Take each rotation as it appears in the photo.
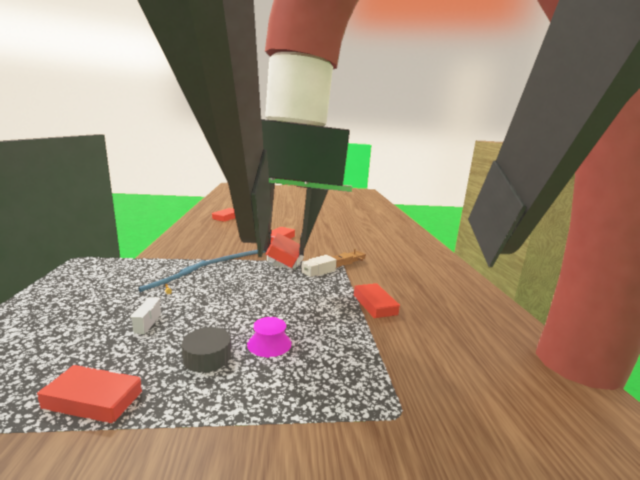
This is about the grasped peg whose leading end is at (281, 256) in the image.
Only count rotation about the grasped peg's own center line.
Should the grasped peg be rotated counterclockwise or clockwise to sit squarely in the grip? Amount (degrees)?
22° counterclockwise
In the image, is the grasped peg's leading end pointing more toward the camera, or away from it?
toward
